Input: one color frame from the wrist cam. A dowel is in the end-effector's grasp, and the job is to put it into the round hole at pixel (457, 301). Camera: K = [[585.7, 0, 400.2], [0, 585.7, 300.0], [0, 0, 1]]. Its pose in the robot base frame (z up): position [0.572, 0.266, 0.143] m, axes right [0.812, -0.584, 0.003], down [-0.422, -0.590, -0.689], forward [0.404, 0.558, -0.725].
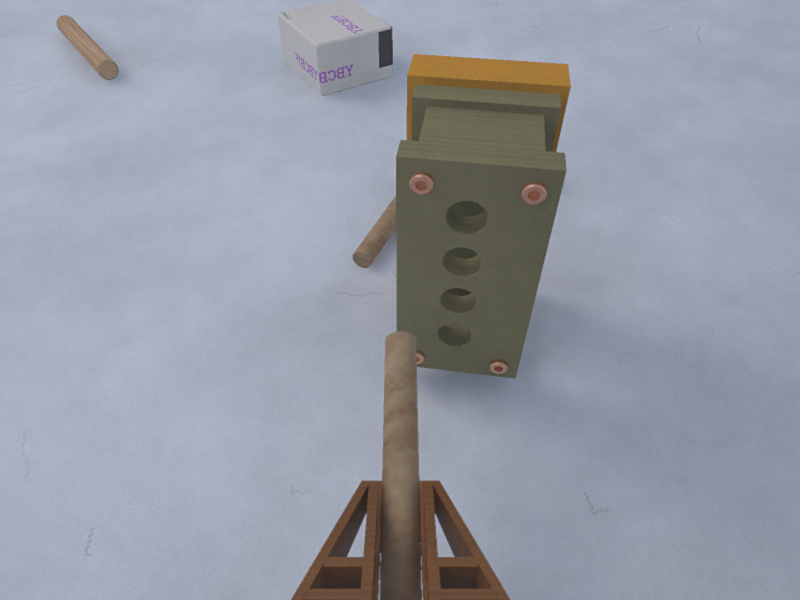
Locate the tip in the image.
[400, 340]
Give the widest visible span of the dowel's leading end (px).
31 px
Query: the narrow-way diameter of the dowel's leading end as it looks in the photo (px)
19 px
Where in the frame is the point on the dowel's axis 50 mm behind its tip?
[400, 564]
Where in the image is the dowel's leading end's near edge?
[401, 331]
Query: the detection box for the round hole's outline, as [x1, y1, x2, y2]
[439, 288, 476, 313]
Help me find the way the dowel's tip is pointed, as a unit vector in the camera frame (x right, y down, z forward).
[0.00, -0.75, 0.66]
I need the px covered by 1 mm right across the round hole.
4.0
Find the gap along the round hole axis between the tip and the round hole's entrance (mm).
15.3 mm
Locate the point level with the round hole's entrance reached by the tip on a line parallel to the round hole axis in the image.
[409, 294]
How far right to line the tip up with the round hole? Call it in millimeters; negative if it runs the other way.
12.3
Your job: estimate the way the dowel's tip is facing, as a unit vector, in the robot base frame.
[0.58, 0.81, 0.04]
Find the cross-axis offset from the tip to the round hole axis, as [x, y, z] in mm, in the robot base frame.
[8.8, -8.5, -0.7]
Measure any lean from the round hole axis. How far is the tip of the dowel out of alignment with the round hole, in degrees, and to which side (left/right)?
8 degrees, left
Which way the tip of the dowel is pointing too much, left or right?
It points too much to the left.
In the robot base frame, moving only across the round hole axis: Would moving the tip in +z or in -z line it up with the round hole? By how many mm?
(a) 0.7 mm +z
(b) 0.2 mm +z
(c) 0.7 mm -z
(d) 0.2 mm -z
c
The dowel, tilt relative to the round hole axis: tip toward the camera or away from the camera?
toward
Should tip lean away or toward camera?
away
